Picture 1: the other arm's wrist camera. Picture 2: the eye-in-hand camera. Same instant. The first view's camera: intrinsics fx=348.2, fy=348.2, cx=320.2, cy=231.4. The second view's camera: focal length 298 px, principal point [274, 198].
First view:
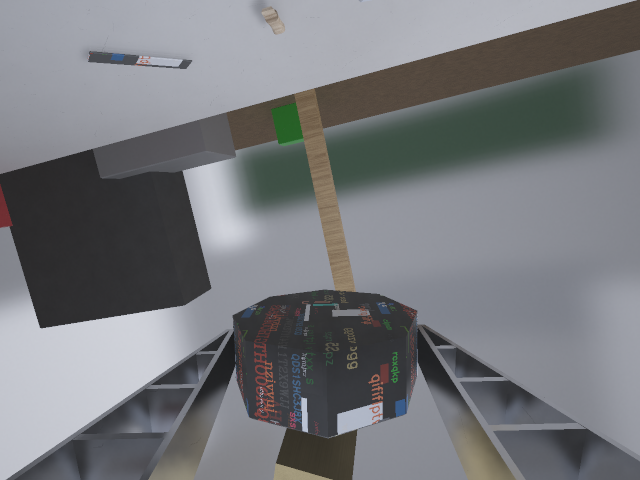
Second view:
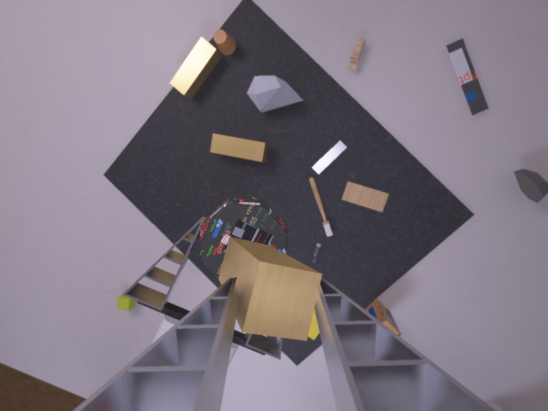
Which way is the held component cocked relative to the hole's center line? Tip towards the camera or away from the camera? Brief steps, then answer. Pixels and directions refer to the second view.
Tip at [244, 261]
50 mm back along its center line: [261, 278]
If it were straight, that would be at [237, 298]
The difference has a component of 20.7 px towards the camera
At about 1.56 px/mm, that's 20.7 / 1.56 = 13.3 mm
Its back end leans asin(13.3 / 50) = 15° that way, so its tip points away from the camera
Final answer: away
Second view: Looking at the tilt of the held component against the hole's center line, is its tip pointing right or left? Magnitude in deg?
14 deg left
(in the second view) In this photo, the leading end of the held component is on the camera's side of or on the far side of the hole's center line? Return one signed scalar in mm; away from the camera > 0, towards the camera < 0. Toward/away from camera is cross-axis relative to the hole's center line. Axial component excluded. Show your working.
The second view: tip at [244, 261], hole at [248, 244]
The first view: tip at [320, 438], hole at [320, 374]
Let g be the gap along the axis, d the offset away from the second view's camera, and s the offset to the right in the second view
s ≈ 0.0 mm
In the second view it looks 13.0 mm out along the axis: 0.37 g + 0.93 d = 13.0
In the first view it looks 26.2 mm out along the axis: 0.89 g + 0.44 d - 0.12 s = 26.2
Solving: g = 28.0 mm, d = 2.8 mm
Final answer: +2.8
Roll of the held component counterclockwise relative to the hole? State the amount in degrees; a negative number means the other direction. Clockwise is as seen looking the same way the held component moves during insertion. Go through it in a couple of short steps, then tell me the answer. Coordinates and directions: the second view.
Across its tip, its midline runs from [239, 282] to [249, 240]
Matched to the hole, that would run from [236, 281] to [253, 242]
So it's rolled about 10° counterclockwise
Final answer: +10
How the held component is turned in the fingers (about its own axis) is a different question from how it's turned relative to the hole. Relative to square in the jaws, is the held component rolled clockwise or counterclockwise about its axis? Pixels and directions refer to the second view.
clockwise
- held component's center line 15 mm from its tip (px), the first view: [316, 460]
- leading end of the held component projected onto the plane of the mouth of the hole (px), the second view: [247, 247]
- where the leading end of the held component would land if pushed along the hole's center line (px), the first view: [318, 377]
